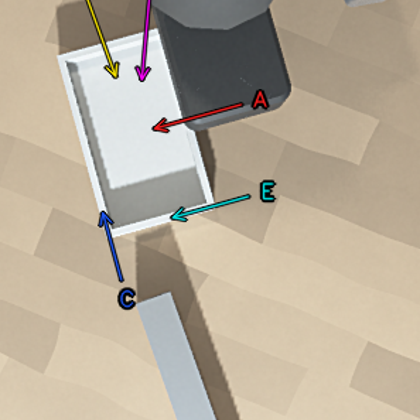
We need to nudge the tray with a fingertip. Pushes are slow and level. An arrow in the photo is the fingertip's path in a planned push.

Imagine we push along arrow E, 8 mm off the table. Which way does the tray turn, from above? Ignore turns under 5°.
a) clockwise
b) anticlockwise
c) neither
a

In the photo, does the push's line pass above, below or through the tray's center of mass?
Below it

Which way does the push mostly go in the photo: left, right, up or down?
left

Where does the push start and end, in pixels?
From [248, 196] to [172, 217]
